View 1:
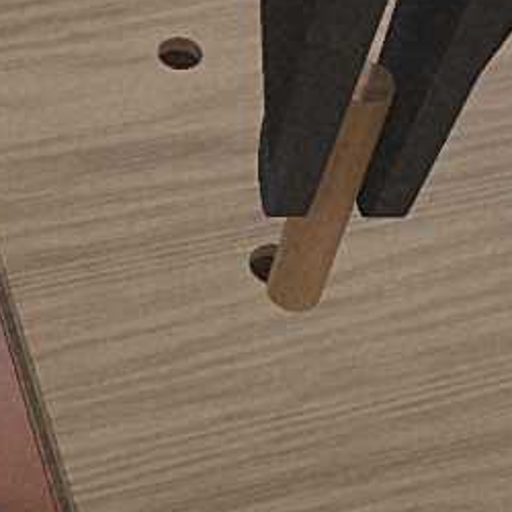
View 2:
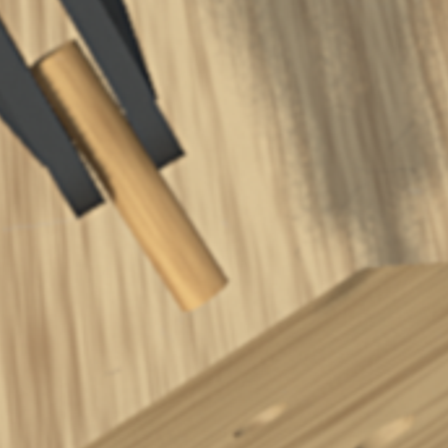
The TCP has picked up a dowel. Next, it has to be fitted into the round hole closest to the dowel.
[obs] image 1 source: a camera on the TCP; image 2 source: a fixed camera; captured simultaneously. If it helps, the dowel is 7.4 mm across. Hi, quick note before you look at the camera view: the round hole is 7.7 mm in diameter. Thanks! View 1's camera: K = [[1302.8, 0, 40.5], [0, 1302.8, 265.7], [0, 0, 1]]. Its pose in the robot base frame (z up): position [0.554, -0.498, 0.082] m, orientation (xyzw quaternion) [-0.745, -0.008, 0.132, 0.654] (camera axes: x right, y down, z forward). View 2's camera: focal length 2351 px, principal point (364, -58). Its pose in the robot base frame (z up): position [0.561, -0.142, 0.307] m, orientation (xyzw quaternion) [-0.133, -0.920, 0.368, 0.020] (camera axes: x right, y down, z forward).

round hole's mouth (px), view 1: (274, 264)
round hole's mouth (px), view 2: (260, 420)
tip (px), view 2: (205, 295)
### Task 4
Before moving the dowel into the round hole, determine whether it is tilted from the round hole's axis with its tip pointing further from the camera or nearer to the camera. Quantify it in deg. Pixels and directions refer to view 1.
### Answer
nearer, 6 degrees
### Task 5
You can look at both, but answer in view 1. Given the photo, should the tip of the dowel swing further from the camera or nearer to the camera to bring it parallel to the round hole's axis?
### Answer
further
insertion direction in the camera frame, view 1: [-0.01, 0.58, 0.82]
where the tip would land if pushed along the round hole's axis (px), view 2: (261, 395)
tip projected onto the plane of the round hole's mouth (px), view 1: (275, 349)
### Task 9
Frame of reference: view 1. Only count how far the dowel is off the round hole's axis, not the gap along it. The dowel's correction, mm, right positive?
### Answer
-3.5 mm
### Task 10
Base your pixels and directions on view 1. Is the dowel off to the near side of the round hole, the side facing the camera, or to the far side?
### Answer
near
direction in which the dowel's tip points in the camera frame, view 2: [0.52, 0.85, 0.13]
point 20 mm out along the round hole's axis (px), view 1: (297, 180)
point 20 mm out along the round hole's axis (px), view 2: (181, 280)
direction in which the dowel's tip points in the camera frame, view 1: [-0.06, 0.65, 0.76]
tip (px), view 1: (293, 290)
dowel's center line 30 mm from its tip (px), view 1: (347, 128)
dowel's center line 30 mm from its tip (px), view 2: (82, 102)
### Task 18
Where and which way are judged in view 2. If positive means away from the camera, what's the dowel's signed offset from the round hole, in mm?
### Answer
+14.9 mm
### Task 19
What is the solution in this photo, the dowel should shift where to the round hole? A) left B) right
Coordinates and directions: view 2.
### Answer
A
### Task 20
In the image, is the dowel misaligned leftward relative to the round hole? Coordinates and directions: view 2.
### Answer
No
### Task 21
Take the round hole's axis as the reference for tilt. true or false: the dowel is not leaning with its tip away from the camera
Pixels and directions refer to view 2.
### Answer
false
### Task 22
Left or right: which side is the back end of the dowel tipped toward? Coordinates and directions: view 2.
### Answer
Left
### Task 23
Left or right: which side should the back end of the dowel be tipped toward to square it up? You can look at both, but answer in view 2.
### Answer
Right
